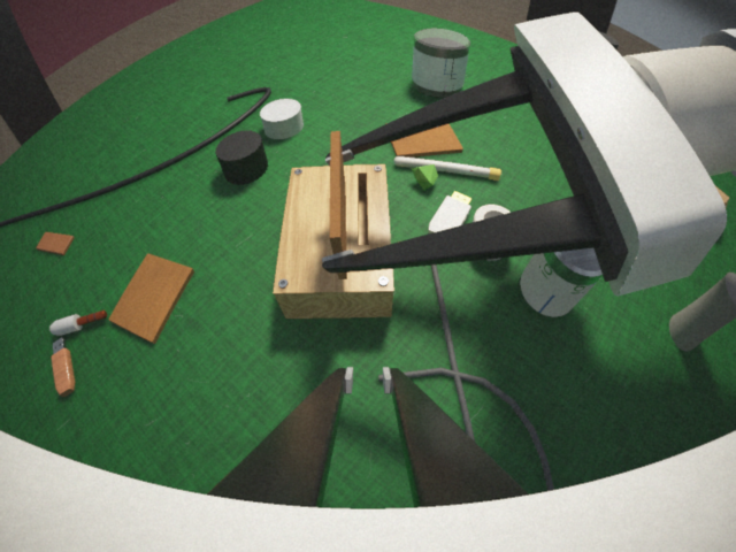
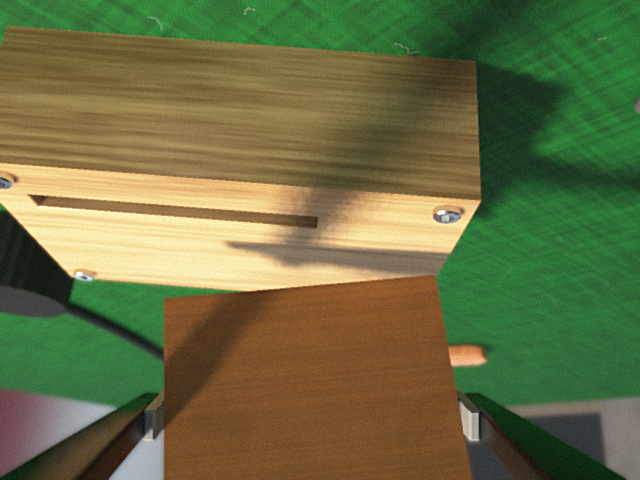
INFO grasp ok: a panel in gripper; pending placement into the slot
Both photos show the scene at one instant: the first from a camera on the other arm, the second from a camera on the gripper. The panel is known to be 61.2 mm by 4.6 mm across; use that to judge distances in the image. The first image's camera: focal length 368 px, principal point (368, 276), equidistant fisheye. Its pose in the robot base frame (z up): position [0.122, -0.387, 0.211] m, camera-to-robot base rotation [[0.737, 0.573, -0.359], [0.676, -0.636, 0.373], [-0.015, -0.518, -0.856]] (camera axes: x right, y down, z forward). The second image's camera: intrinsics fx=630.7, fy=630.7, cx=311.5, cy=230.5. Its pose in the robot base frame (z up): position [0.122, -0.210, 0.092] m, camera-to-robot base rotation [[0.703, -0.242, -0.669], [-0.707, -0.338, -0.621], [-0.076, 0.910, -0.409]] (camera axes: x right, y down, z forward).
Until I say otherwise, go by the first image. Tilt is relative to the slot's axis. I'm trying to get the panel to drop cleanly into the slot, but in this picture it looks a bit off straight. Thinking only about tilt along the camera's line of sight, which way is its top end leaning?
Toward the camera
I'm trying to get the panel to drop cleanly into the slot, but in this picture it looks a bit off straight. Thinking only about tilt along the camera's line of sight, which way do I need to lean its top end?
Away from the camera
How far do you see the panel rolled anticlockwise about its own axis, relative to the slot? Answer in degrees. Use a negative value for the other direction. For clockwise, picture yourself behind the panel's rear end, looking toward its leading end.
1
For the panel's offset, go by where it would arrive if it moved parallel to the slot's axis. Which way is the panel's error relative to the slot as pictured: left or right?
Left
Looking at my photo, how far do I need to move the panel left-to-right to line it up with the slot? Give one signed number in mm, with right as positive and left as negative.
+13 mm
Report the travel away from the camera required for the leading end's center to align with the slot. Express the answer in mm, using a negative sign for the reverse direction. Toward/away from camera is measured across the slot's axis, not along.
28
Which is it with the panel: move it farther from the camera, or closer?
Move it farther from the camera, 28 mm.
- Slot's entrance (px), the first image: (362, 205)
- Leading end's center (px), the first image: (342, 229)
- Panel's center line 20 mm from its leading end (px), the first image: (339, 211)
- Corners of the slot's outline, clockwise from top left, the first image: (357, 172), (366, 172), (368, 244), (357, 244)
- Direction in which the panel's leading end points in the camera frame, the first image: [0.01, 0.37, 0.93]
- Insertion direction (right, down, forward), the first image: [0.01, 0.52, 0.86]
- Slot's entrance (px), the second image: (174, 212)
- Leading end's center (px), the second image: (300, 289)
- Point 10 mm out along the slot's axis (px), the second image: (167, 254)
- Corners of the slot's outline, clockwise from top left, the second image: (27, 194), (317, 217), (316, 229), (38, 207)
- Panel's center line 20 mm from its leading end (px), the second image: (308, 377)
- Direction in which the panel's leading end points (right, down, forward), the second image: [-0.09, -0.91, 0.41]
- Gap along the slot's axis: 12 mm
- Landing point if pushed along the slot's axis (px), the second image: (304, 243)
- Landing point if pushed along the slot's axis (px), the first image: (343, 241)
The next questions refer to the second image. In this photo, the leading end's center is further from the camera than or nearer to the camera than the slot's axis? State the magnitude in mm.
8 mm further
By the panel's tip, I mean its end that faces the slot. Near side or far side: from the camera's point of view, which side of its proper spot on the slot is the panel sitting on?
Far side
